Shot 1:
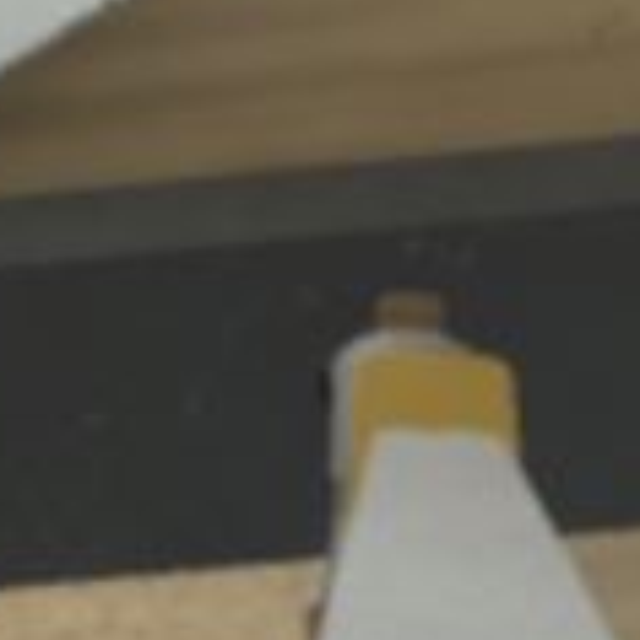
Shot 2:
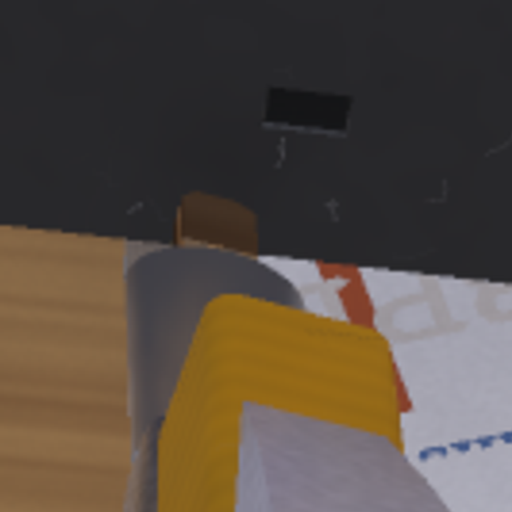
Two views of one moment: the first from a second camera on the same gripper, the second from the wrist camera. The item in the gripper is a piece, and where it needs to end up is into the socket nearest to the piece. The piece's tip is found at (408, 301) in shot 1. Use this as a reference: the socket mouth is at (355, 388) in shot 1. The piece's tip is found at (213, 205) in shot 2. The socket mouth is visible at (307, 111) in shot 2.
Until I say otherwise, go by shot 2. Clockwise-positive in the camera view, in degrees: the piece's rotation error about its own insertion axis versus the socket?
9°

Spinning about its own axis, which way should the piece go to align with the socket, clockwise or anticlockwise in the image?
It should go anticlockwise.

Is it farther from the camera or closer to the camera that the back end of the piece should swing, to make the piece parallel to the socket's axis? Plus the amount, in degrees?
farther, 14 degrees

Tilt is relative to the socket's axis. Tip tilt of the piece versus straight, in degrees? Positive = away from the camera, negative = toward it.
+14°

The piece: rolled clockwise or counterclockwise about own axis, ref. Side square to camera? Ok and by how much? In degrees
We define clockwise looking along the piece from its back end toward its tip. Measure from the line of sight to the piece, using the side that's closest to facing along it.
clockwise, 18 degrees

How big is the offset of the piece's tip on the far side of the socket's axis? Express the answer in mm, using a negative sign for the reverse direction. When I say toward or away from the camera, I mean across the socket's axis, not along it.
5

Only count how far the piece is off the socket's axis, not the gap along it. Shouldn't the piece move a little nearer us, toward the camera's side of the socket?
Yes
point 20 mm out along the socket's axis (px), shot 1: (340, 474)
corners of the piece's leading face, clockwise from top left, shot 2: (197, 191), (236, 201), (230, 219), (191, 209)
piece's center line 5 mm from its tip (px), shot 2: (214, 250)
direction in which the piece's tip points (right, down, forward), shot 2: [0.00, -0.58, 0.82]
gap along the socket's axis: 2 mm
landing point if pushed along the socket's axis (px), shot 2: (214, 185)
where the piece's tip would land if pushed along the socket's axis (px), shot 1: (409, 296)

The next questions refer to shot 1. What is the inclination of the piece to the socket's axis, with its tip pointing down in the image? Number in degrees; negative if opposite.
-14

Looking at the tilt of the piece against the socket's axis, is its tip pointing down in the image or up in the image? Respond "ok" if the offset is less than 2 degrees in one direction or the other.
up
